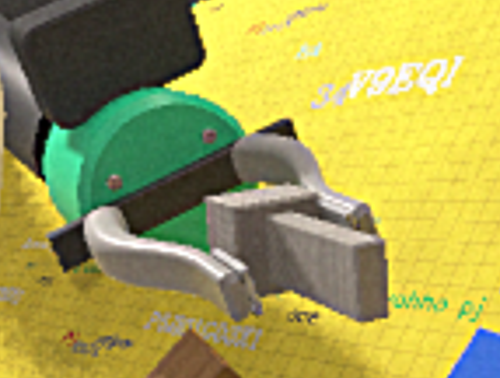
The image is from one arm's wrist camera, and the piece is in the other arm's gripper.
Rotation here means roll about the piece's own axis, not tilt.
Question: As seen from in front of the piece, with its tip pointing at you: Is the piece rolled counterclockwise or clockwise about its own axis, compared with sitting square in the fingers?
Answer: clockwise

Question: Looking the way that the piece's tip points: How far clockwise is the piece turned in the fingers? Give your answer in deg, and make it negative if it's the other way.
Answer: -18
